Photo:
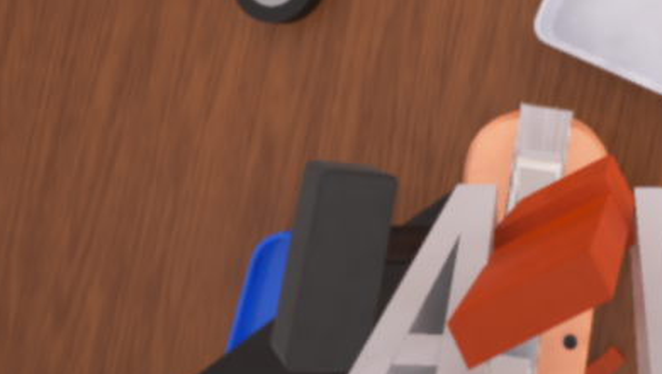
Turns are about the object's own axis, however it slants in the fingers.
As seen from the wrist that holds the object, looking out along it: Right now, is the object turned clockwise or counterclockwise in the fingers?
Counterclockwise
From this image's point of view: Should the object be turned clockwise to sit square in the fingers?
Yes
